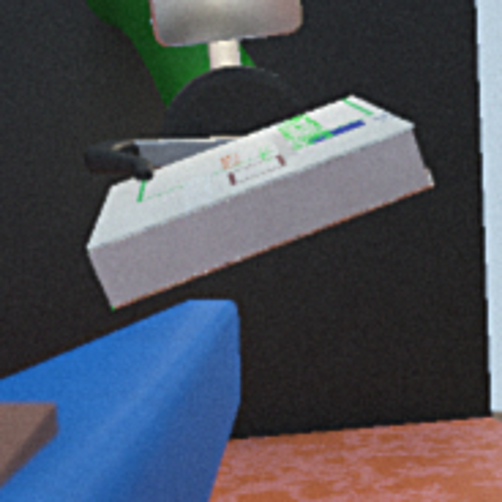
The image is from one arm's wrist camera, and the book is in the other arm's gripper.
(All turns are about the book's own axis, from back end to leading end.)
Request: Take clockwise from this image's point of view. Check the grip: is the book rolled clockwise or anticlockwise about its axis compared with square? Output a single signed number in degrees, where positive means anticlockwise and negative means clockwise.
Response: 19.0
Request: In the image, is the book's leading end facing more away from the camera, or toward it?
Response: Toward
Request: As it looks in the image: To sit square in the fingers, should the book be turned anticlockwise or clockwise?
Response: Clockwise
